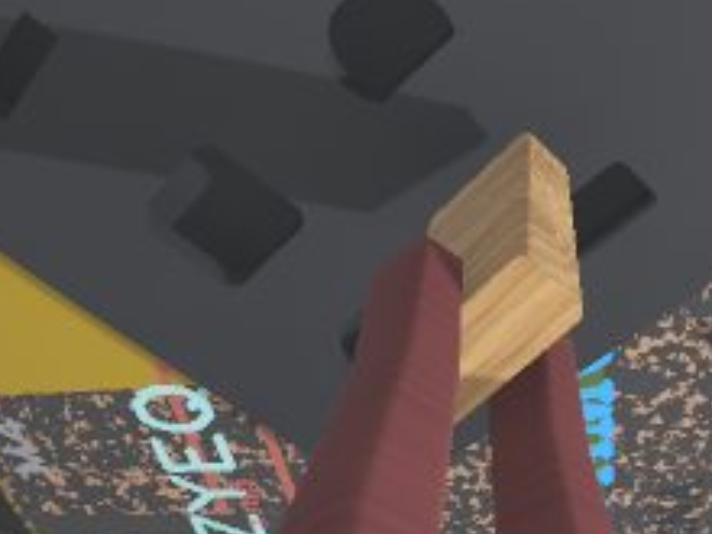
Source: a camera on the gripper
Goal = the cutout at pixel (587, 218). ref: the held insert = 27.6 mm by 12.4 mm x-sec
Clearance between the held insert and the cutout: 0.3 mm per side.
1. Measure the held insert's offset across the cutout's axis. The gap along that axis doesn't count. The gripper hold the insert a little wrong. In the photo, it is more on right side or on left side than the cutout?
Left side

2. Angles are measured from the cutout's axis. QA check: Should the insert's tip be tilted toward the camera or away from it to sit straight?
The tip should be tilted 15° toward the camera.

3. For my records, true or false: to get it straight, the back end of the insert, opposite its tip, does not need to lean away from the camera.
False

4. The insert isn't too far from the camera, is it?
No, it isn't.

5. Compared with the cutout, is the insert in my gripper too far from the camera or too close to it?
It's too close to the camera.

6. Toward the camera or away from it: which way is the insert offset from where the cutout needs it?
Toward
